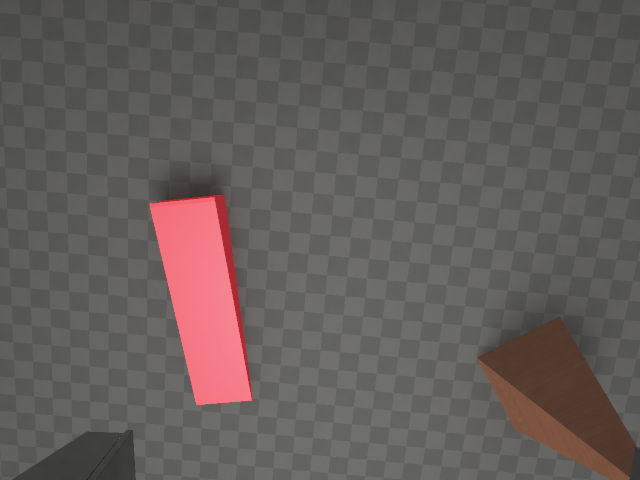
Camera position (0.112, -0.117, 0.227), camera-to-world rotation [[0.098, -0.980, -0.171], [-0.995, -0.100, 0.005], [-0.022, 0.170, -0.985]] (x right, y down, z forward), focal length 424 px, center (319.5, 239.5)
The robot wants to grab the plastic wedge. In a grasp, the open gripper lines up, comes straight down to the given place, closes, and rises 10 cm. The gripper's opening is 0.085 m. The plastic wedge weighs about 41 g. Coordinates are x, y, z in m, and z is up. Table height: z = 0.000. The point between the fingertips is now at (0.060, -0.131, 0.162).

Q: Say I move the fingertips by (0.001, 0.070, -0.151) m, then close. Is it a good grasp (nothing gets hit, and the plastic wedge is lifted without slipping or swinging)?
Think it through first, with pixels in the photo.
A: Open fingertips: (133, 251) and (294, 255)
Their height above the table: 0.011 m
Way in: clear.
The fingers overlap it by 0.007 m from their tips.
Width at the pads: 0.033 m
Once gripped, the pads press on it head-on.
Weight: about 41 g
Center of mass: (203, 280), 0.016 m horizontally from the middle of where it's gripped
The pads can hold that.
Answer: Yes
